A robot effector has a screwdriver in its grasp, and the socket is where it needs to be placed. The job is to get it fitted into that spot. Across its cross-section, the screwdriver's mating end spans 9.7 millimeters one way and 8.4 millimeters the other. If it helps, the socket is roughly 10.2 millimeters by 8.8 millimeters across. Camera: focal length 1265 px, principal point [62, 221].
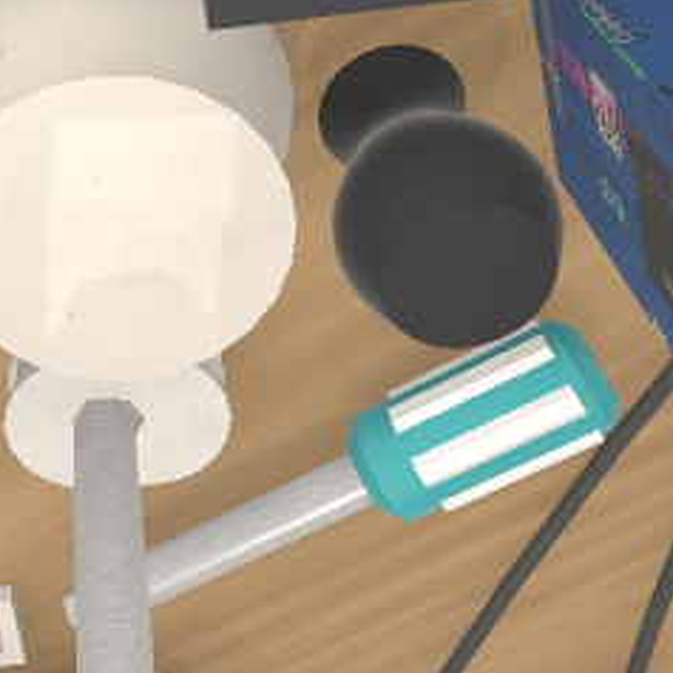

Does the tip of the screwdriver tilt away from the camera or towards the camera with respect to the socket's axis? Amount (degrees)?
away, 0.1 degrees
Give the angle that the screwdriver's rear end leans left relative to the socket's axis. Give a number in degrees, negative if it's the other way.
-1.2
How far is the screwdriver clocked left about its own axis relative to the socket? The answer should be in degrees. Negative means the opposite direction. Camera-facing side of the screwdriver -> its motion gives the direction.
-2.2
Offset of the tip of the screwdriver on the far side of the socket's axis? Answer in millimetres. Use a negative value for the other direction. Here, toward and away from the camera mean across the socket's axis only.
-10.8
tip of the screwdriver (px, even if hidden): [103, 417]
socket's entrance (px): [116, 420]
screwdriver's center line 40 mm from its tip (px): [112, 613]
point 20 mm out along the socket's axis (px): [118, 503]
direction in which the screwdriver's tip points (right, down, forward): [0.00, -0.52, 0.86]
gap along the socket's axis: 11.8 mm
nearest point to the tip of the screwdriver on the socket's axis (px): [117, 467]
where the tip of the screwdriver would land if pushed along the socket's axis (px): [102, 371]
